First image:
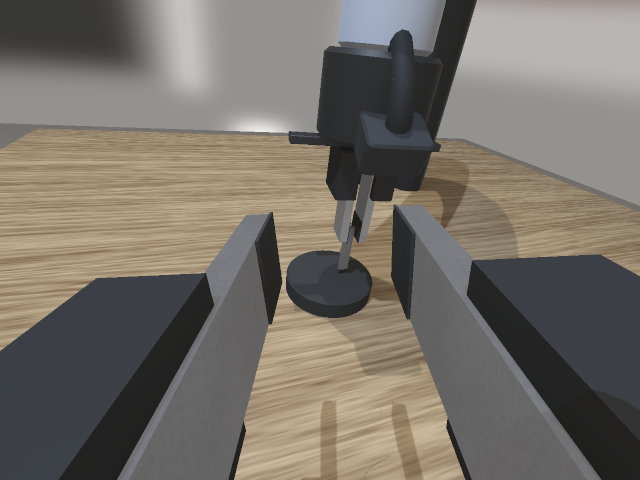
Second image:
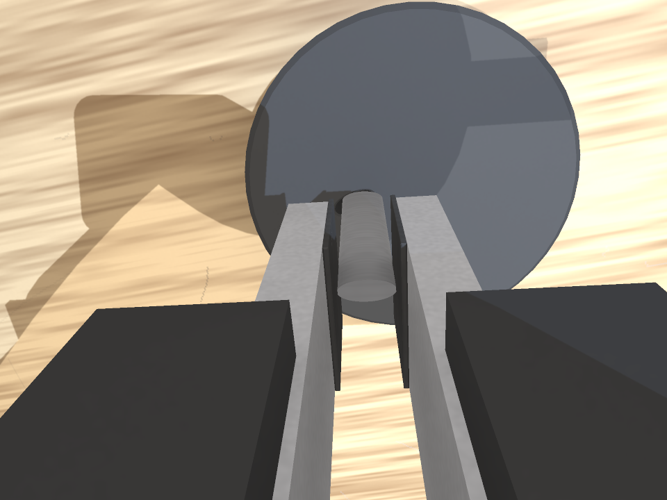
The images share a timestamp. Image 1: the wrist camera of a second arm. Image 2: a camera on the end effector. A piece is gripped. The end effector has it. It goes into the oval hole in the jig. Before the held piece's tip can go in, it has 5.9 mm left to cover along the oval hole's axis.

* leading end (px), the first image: (342, 268)
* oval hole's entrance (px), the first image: (342, 270)
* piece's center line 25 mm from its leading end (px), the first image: (346, 246)
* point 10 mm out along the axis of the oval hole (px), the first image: (344, 262)
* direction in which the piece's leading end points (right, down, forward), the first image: [-0.10, 0.85, 0.52]
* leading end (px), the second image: (362, 199)
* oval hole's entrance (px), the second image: (354, 203)
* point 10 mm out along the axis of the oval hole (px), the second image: (354, 217)
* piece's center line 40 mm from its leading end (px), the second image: (366, 276)
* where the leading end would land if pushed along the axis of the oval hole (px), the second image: (362, 191)
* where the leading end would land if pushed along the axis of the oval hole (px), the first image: (341, 272)
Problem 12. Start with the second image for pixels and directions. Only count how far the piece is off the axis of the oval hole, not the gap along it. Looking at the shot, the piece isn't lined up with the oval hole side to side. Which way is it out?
Right
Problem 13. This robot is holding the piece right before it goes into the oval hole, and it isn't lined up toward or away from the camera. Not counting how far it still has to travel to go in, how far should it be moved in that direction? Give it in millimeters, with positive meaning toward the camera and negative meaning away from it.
-2.9 mm
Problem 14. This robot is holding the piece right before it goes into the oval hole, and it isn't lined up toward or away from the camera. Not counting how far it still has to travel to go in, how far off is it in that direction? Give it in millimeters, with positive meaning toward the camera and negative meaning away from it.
+2.9 mm
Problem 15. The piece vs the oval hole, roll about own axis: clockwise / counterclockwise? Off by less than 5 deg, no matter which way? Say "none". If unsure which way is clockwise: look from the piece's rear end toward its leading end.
clockwise
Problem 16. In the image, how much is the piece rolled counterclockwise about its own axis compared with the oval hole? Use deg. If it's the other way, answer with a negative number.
-22
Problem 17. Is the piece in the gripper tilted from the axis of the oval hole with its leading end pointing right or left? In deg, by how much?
0 deg
